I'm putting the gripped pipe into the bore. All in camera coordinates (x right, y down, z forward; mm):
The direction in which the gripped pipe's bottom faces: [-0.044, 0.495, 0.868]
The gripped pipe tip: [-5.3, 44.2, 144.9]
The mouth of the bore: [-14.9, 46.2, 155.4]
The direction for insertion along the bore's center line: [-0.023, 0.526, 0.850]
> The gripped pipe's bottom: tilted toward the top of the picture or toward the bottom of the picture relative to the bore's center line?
Up
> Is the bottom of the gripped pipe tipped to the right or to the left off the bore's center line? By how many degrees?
1.2 degrees left
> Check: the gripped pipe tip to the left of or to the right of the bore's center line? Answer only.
Right
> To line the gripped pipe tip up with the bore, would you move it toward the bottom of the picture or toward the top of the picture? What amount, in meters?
0.0038 m up
